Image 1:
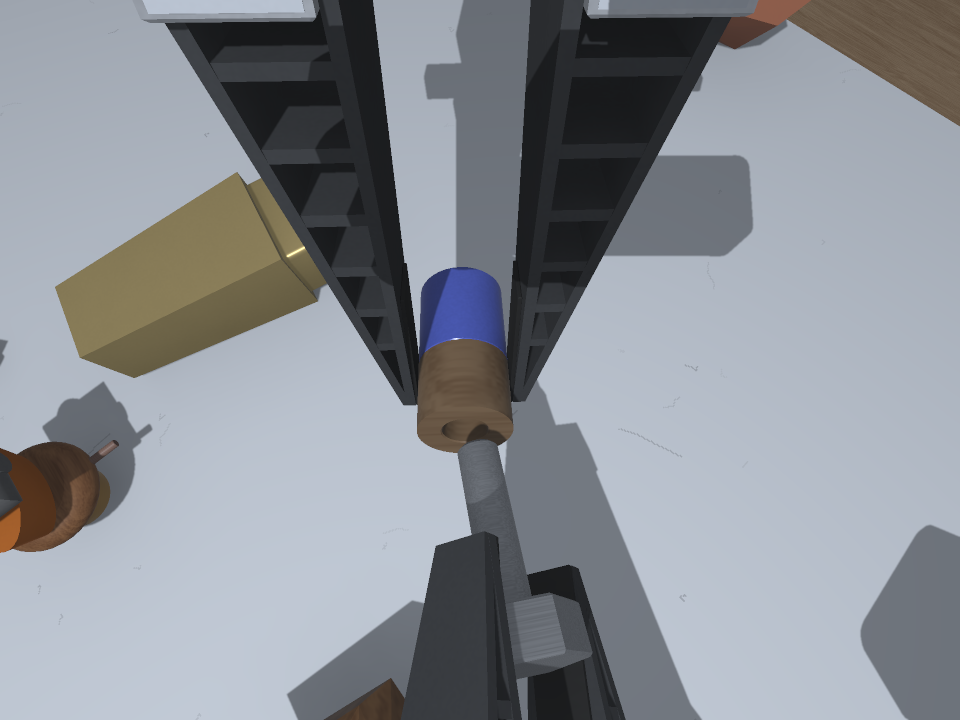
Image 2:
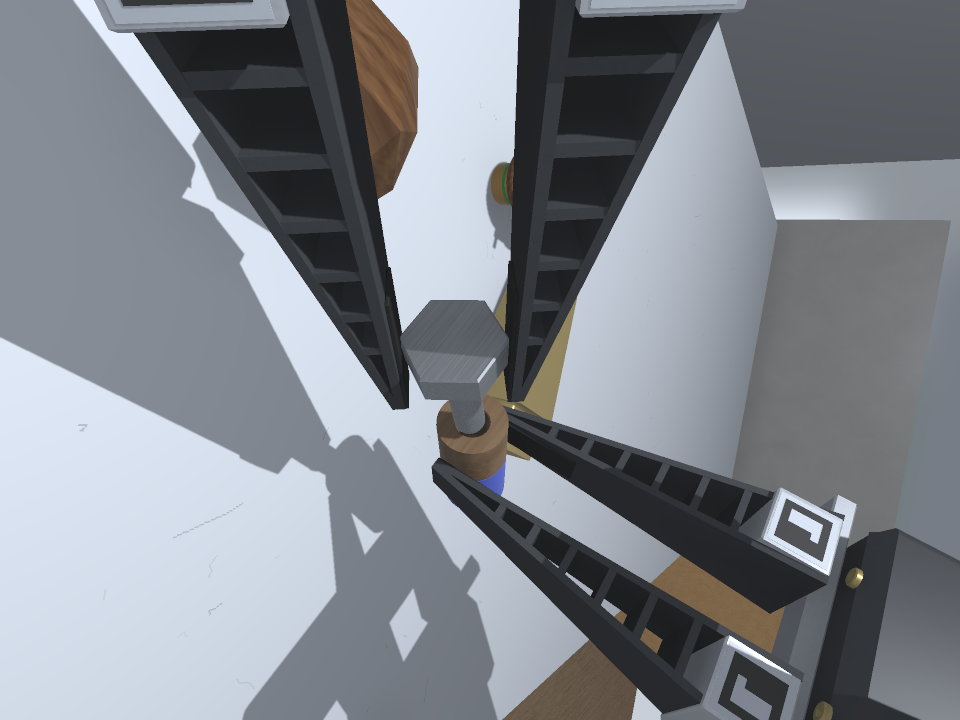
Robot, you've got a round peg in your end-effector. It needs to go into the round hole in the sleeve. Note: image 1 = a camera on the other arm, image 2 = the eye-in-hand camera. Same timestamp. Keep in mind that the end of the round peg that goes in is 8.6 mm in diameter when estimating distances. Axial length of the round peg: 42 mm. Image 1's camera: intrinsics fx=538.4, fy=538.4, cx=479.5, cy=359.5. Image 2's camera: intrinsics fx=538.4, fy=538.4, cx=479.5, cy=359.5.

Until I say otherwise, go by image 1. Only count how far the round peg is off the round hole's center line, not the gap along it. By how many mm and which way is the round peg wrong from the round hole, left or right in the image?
2.4 mm right
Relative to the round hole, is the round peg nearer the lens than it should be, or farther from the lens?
Nearer
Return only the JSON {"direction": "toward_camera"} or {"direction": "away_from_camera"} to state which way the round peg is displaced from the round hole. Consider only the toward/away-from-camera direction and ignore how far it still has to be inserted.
{"direction": "toward_camera"}
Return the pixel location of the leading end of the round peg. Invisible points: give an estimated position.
[477, 447]
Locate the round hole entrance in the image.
[465, 431]
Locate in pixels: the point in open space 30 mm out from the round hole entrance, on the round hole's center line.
[469, 574]
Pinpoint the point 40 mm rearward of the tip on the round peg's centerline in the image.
[519, 658]
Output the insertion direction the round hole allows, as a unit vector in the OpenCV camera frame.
[-0.04, -0.81, 0.59]
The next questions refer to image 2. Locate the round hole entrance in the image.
[472, 421]
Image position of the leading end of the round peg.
[470, 420]
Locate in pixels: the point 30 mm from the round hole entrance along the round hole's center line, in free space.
[470, 357]
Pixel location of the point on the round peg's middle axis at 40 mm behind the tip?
[454, 343]
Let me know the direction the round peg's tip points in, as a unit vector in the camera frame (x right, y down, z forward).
[0.07, 0.52, 0.85]
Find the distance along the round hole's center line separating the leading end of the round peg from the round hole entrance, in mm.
4.5 mm
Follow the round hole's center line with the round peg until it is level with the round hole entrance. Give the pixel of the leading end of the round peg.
[470, 429]
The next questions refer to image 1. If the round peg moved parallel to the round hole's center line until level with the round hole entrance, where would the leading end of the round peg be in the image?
[476, 428]
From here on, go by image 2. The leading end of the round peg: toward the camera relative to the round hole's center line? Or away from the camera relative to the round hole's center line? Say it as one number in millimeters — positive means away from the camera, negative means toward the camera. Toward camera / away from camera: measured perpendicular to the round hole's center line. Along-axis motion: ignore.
-2.4
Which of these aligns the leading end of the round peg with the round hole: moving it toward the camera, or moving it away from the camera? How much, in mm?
away, 2.4 mm
